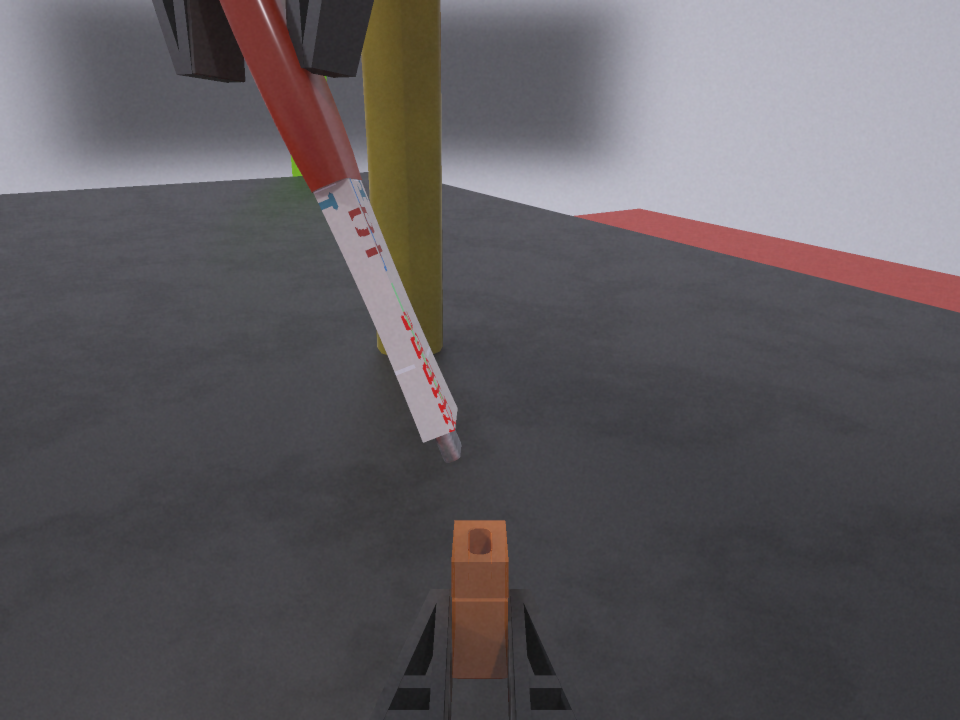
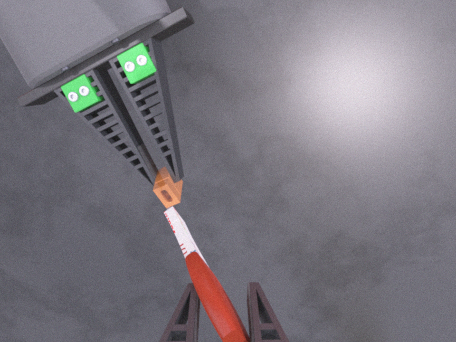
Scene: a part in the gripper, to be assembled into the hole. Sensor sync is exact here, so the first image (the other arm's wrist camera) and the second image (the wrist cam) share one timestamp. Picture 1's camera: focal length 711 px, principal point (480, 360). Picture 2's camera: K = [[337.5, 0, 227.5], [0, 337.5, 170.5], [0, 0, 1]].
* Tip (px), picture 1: (453, 453)
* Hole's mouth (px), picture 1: (480, 540)
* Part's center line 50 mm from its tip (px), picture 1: (339, 187)
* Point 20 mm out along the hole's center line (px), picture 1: (480, 437)
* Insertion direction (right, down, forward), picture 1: [0.00, 0.97, 0.24]
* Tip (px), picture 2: (171, 212)
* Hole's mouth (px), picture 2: (166, 196)
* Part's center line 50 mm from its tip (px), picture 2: (198, 265)
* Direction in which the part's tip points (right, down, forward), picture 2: [-0.38, -0.37, 0.85]
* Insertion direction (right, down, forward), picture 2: [-0.04, -0.54, 0.84]
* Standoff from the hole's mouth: 16.4 mm
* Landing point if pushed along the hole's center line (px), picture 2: (174, 195)
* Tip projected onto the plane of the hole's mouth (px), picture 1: (454, 536)
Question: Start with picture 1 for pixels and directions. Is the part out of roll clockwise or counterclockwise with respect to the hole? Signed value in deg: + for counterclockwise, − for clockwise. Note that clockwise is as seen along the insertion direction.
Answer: 0.0
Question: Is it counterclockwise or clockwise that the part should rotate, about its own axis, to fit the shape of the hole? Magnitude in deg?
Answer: 0.0 deg
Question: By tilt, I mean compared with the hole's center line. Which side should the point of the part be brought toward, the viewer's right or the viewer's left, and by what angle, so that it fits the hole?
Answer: The viewer's left, 21.8°
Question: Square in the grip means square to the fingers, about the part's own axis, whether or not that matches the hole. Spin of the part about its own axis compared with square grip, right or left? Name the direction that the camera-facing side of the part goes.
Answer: Right
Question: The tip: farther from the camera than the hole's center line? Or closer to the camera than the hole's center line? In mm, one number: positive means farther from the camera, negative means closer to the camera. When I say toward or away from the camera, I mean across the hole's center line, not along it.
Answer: +1.5
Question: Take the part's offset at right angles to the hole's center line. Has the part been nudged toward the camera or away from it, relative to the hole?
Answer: Away from it
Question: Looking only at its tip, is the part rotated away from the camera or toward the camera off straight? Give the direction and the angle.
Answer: Toward the camera, 1.5°
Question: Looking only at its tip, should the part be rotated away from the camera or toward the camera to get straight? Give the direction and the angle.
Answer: Away from the camera, 1.5°
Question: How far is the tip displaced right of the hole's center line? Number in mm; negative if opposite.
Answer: -4.7
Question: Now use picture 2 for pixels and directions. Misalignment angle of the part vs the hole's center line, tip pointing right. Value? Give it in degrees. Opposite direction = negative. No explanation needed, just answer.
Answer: -17.5
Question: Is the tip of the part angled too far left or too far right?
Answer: Too far left
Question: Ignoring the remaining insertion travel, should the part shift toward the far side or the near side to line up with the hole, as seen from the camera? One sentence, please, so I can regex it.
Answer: It should shift toward the far side.
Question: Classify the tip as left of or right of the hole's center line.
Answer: Right
